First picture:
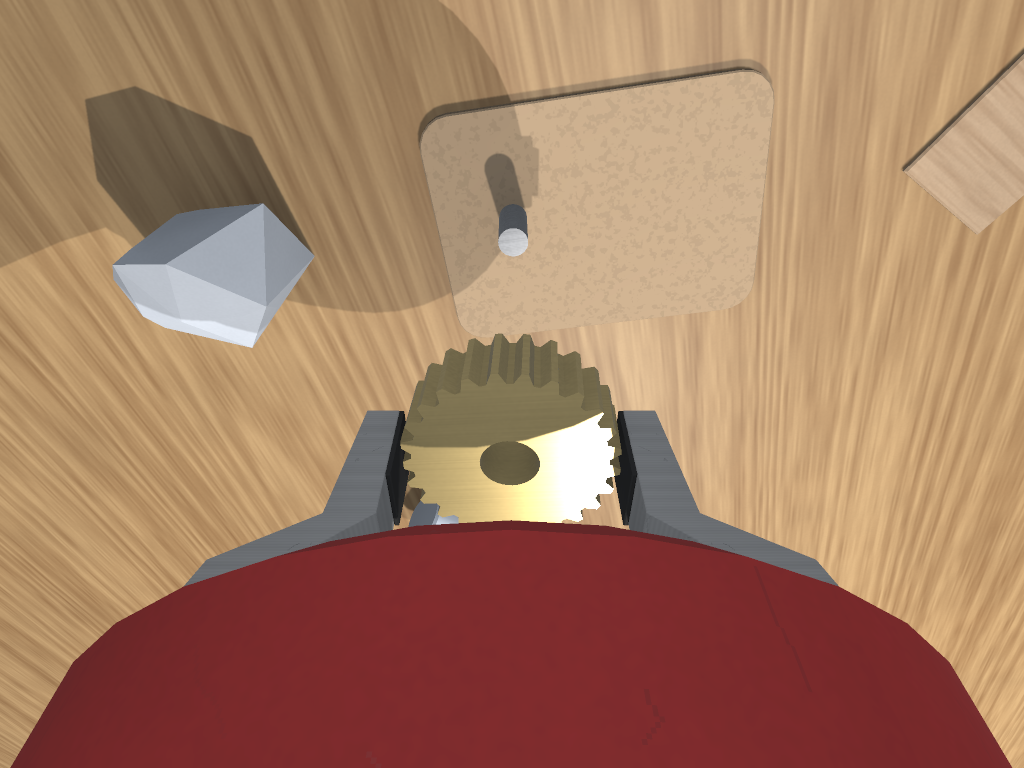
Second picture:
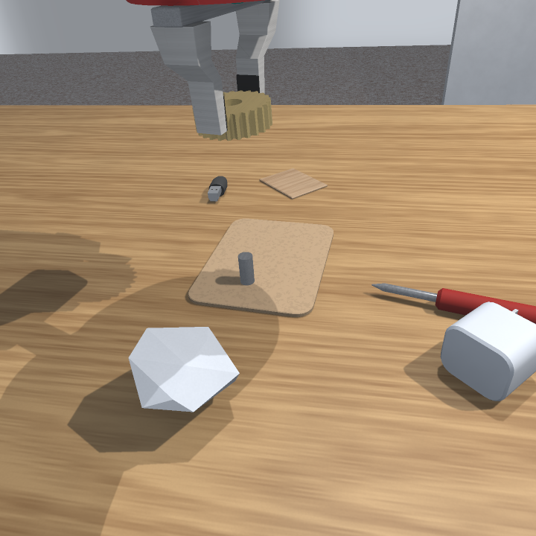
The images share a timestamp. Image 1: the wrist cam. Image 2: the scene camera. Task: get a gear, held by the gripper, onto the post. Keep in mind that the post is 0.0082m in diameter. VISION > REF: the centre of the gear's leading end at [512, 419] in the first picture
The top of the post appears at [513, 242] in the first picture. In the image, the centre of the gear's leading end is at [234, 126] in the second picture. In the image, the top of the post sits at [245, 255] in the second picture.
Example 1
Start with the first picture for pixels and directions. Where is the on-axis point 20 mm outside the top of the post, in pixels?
[513, 276]
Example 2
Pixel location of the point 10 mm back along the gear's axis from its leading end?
[510, 459]
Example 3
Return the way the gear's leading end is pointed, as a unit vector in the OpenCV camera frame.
[0.04, -0.59, 0.81]
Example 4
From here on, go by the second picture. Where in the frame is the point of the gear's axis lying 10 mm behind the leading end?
[231, 104]
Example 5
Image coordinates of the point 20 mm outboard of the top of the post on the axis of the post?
[242, 224]
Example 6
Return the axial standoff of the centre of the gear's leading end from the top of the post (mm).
72.9 mm
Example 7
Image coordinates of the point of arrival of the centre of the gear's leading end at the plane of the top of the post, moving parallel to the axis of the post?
[246, 256]
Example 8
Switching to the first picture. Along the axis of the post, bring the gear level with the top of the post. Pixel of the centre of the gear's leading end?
[512, 245]
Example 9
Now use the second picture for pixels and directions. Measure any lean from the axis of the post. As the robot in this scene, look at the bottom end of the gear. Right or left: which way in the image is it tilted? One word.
right
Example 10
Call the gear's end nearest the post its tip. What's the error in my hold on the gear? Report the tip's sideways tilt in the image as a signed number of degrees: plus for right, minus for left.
2°
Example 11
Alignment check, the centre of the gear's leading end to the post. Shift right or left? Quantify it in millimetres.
left, 0.5 mm
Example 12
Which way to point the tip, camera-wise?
Toward the camera.
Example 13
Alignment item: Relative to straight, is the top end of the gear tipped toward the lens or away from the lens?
The top end is tipped 2° toward the lens.
